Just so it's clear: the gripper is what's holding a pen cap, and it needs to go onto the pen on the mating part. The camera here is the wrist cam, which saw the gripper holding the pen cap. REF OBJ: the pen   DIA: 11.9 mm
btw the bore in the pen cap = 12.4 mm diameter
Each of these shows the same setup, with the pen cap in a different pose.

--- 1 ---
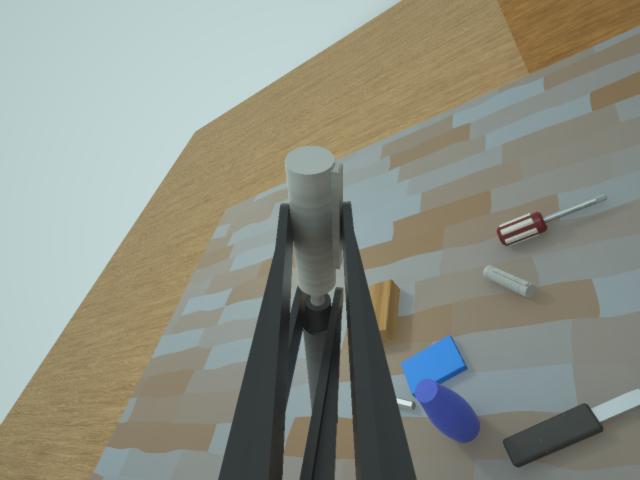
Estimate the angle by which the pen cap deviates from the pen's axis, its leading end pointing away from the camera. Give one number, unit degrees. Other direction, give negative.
0.1
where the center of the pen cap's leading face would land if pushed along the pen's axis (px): (317, 285)
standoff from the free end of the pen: 3 mm

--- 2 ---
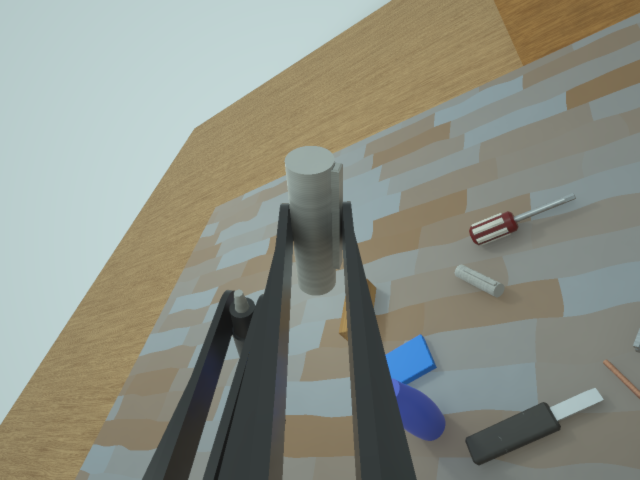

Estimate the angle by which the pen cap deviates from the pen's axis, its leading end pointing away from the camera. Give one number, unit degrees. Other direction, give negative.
-0.3
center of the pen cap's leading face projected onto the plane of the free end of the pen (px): (317, 292)
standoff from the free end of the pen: 7 mm

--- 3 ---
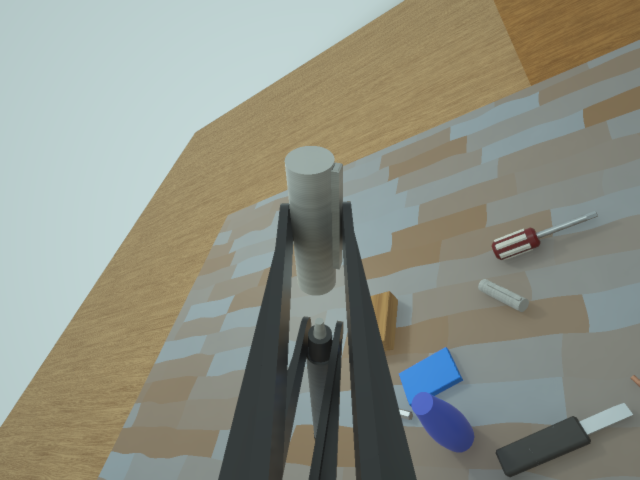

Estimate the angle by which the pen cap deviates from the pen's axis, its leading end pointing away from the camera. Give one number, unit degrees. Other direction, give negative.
0.0
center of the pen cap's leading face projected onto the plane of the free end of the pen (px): (319, 321)
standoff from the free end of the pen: 27 mm

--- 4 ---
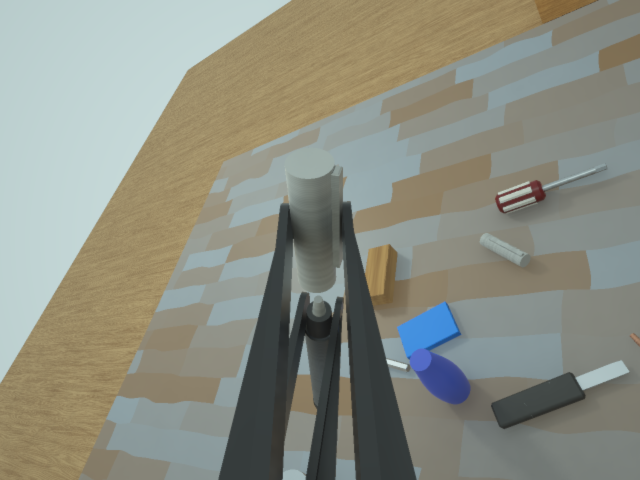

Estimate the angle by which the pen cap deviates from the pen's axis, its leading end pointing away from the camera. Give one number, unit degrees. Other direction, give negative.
-4.3
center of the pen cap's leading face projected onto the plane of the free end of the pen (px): (318, 293)
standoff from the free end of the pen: 12 mm

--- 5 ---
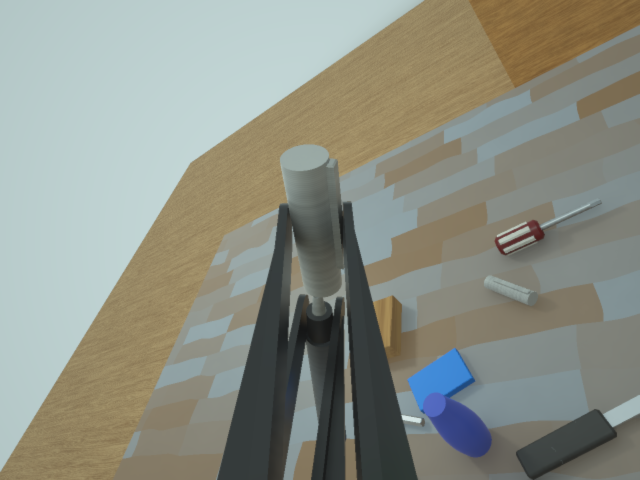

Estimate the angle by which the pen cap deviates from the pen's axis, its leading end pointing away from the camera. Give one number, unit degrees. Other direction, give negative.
0.0
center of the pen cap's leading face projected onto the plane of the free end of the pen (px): (323, 292)
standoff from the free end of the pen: 5 mm
